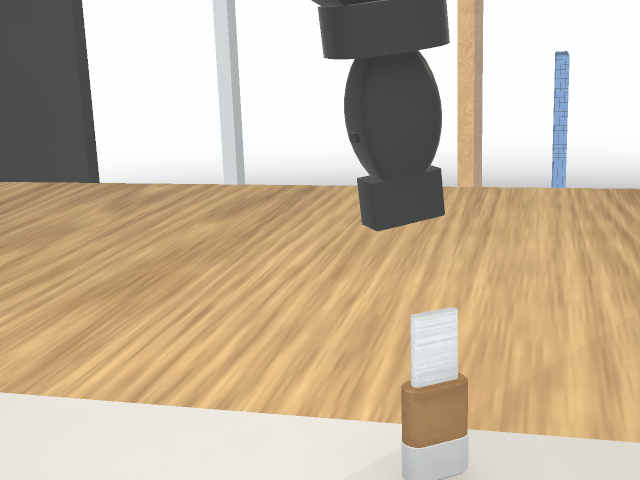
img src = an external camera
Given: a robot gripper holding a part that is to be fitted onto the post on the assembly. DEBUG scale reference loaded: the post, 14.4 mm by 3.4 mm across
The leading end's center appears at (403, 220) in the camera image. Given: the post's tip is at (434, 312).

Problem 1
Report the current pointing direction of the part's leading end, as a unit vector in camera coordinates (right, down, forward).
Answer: [0.12, 0.95, 0.28]

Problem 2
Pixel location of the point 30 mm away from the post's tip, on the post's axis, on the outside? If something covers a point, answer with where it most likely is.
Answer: (433, 204)

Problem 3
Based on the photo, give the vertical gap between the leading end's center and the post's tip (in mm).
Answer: 26.6

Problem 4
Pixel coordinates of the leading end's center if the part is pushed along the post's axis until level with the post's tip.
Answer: (404, 317)

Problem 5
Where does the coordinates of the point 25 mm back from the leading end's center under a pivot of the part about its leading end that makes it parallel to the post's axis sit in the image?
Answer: (402, 123)

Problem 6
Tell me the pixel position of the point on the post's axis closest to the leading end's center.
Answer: (433, 216)

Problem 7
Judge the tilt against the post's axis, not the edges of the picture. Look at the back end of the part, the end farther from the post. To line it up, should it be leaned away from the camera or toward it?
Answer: Away

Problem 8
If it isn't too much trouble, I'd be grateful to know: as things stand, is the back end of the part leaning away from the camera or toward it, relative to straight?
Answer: Toward

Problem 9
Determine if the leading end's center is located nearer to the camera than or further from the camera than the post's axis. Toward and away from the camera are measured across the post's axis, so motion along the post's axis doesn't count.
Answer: nearer

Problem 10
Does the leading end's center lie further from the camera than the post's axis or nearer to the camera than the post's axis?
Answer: nearer

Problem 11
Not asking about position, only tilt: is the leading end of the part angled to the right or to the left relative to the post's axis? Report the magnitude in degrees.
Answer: 5° right

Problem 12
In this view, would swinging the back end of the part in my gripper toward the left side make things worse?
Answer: Yes
